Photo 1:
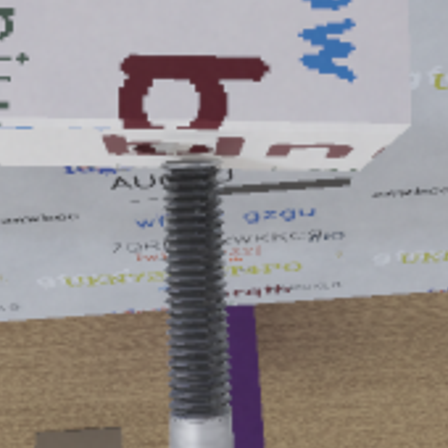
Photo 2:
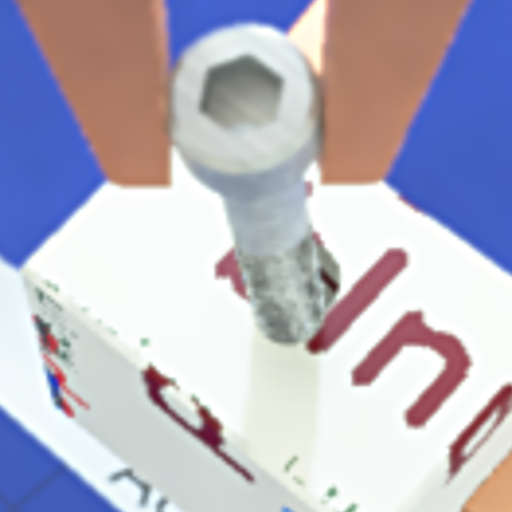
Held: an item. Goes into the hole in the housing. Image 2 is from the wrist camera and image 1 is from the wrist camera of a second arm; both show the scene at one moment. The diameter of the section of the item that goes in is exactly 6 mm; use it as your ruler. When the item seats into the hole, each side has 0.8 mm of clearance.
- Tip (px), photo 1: [191, 161]
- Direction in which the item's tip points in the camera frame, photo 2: [0.09, 0.27, 0.96]
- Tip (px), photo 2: [289, 312]
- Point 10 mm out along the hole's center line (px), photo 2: [299, 218]
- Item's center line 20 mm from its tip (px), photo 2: [271, 232]

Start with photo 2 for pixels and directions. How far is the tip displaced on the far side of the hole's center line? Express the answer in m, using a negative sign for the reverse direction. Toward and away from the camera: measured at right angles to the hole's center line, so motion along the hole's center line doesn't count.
-0.003

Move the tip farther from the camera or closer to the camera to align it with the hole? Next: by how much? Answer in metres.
0.003 m farther
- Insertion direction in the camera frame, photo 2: [0.01, 0.44, 0.90]
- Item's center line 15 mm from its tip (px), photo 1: [197, 322]
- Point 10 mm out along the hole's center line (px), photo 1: [170, 259]
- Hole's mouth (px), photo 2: [296, 278]
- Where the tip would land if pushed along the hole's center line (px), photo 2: [289, 315]
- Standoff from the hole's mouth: 0.001 m

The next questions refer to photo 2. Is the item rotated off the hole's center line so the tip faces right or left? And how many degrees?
4° right

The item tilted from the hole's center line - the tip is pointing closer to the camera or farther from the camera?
Farther

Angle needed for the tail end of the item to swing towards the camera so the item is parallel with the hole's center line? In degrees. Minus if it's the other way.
-10
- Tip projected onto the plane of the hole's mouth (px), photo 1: [191, 153]
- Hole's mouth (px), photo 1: [172, 149]

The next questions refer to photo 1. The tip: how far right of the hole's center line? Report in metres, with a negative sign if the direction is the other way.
+0.002

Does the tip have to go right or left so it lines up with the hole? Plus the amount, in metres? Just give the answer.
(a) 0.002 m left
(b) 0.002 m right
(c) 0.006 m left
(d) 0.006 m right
a
